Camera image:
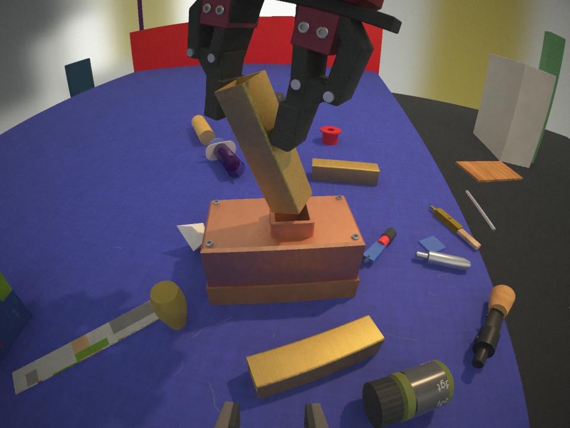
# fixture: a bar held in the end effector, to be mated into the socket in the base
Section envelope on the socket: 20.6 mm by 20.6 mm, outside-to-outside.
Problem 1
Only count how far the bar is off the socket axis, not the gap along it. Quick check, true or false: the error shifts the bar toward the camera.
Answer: True
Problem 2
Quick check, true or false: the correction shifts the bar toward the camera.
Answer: False
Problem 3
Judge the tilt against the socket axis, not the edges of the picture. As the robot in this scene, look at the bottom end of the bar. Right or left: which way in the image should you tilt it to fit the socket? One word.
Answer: left
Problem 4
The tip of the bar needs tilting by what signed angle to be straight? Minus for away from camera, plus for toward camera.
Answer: +2°
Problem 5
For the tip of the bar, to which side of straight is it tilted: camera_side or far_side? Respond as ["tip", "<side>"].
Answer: ["tip", "far_side"]
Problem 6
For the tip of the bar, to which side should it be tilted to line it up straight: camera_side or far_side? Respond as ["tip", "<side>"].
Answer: ["tip", "camera_side"]
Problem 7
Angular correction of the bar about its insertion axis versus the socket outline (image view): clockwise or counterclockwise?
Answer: counterclockwise
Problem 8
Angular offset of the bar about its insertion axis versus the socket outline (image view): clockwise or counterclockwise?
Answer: clockwise
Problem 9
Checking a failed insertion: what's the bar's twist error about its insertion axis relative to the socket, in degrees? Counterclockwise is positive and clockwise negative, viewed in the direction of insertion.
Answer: -34°
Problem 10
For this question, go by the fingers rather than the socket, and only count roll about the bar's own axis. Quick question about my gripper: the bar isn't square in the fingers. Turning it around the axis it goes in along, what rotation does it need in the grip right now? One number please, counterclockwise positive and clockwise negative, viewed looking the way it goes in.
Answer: -5°
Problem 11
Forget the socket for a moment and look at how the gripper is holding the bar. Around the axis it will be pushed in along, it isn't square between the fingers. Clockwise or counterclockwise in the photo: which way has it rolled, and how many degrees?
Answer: counterclockwise, 5 degrees
